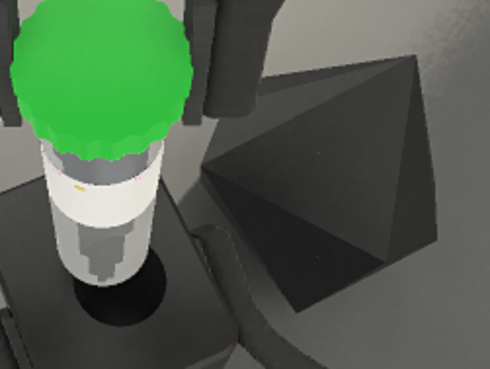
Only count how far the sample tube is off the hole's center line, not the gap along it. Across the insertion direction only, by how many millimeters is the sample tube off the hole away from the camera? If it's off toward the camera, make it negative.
+4.7 mm

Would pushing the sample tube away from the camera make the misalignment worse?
Yes

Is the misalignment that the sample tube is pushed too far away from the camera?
Yes

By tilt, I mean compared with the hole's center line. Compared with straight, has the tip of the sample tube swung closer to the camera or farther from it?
farther

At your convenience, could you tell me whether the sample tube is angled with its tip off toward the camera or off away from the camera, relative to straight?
Away

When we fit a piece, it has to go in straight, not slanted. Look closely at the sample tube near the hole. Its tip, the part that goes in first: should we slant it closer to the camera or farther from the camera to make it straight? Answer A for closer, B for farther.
A

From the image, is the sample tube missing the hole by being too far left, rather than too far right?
Yes

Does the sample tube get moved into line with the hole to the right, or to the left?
right

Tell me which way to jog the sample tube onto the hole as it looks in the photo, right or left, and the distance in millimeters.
Right, 3.3 millimeters
